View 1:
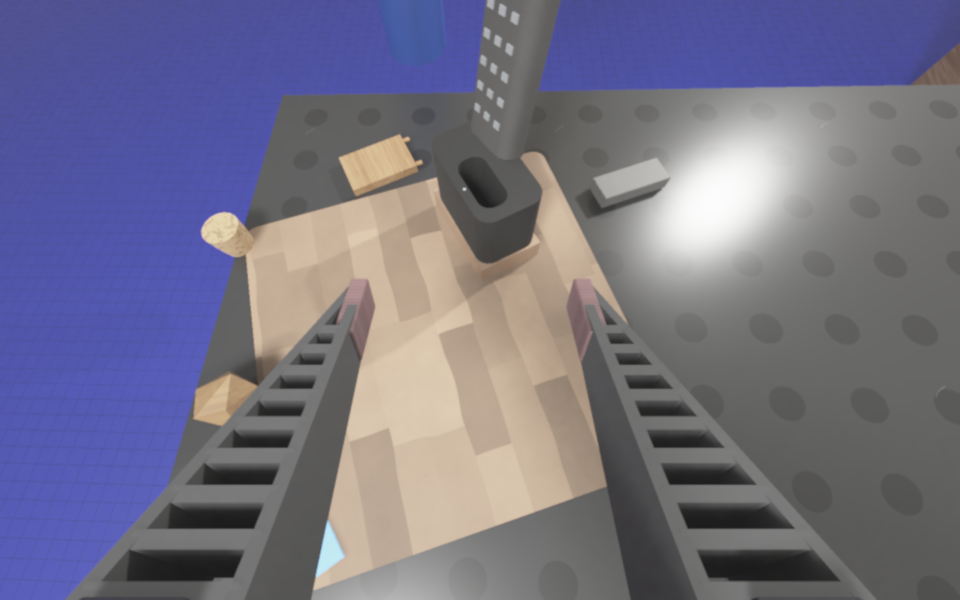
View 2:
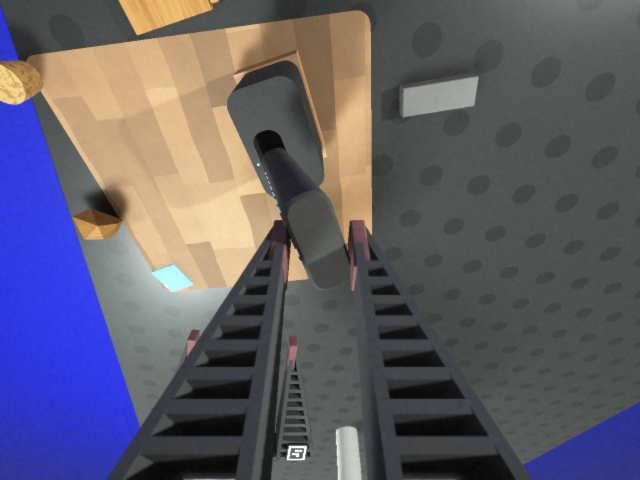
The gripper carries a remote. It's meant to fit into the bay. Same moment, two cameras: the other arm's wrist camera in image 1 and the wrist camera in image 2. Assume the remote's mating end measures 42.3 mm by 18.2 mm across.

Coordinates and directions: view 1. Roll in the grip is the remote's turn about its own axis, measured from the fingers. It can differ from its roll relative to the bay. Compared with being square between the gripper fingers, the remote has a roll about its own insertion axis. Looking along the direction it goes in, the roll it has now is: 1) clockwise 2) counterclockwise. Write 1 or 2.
2
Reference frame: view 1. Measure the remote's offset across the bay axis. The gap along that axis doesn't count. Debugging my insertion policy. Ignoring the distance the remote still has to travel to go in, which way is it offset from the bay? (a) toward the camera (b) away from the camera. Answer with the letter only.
b
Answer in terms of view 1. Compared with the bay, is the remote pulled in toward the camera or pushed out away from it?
Pushed out
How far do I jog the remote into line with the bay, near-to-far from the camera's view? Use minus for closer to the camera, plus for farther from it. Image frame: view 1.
-2.1 mm
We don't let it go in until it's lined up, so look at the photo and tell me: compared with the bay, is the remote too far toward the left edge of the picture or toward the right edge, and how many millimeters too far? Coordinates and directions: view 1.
Toward the right edge, 8.5 mm
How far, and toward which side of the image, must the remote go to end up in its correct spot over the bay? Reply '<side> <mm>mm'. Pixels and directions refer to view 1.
left 8.5mm
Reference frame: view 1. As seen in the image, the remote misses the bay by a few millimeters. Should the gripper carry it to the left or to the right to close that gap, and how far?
To the left, 8.5 mm
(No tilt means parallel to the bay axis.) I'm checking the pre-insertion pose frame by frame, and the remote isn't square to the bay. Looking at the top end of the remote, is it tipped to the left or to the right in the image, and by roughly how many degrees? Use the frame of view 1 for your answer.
To the right, about 8°
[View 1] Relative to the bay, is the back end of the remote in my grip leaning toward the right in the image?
Yes
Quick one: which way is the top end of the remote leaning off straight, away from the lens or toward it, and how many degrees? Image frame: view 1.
Away from the lens, 17°
